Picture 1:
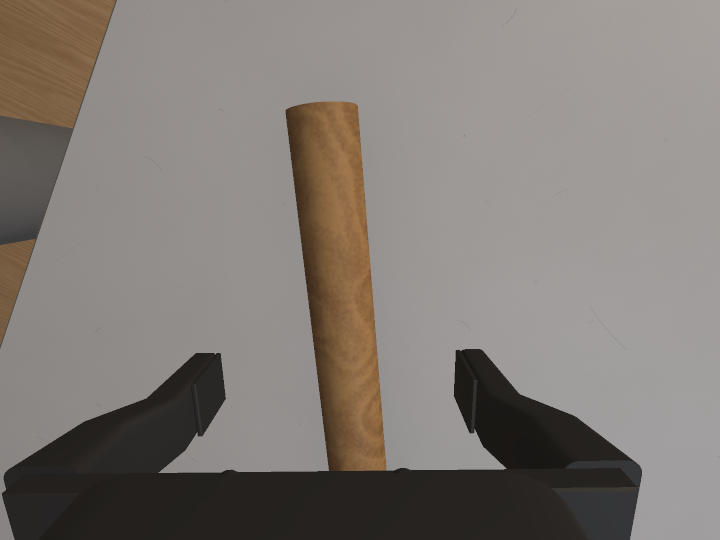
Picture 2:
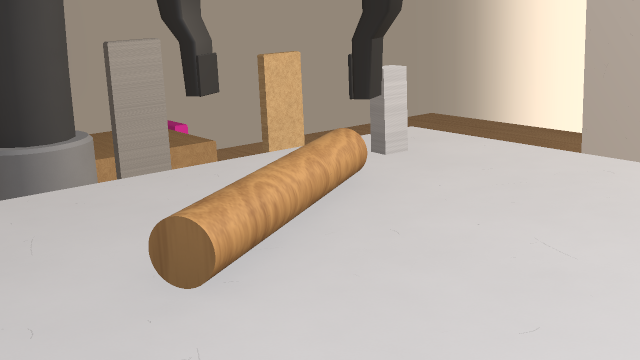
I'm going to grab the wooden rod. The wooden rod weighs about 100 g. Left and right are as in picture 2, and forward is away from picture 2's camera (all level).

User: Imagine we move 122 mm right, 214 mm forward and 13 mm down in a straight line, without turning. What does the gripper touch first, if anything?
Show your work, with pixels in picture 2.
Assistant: Path of the gripper's tip: (280, 95) to (449, 71)
Height above the table: 67 mm to 53 mm
Nothing is in the way.
Answer: Nothing
